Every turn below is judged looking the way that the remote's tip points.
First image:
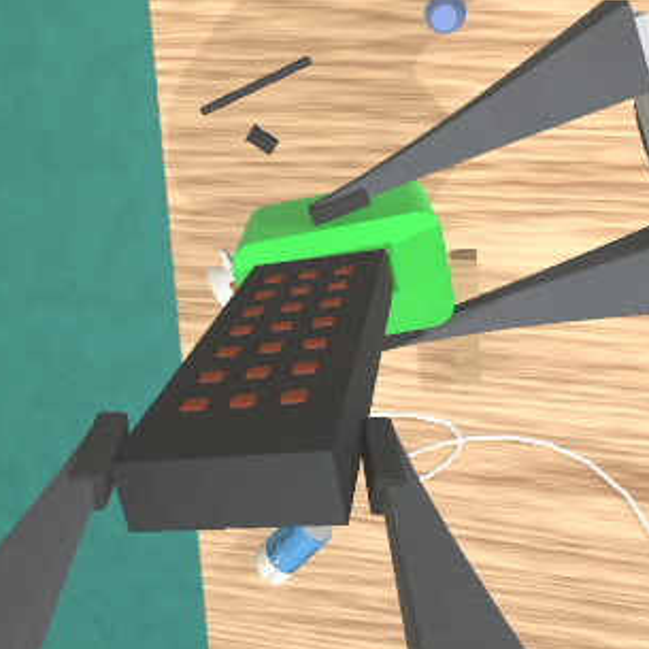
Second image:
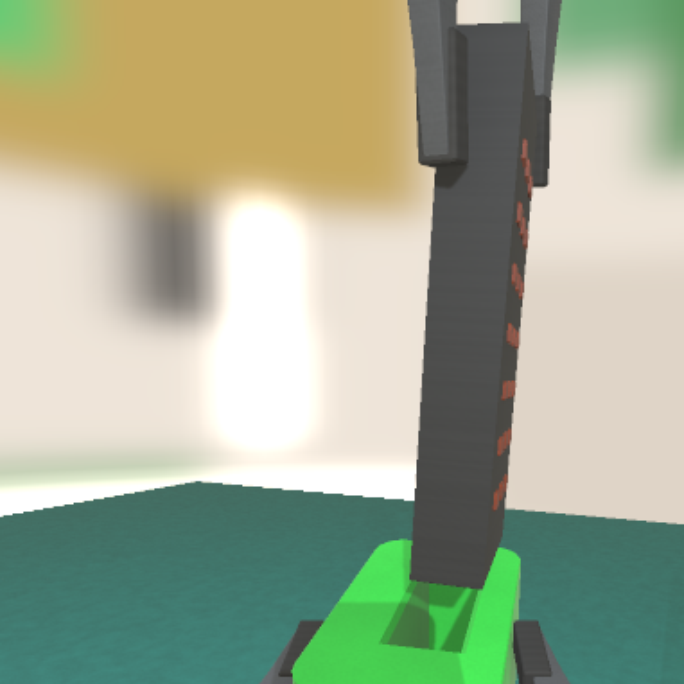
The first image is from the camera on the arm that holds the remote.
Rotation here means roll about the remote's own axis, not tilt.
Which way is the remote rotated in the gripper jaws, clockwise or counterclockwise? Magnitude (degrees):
14° counterclockwise
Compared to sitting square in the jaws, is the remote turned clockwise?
no
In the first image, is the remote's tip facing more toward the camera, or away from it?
away
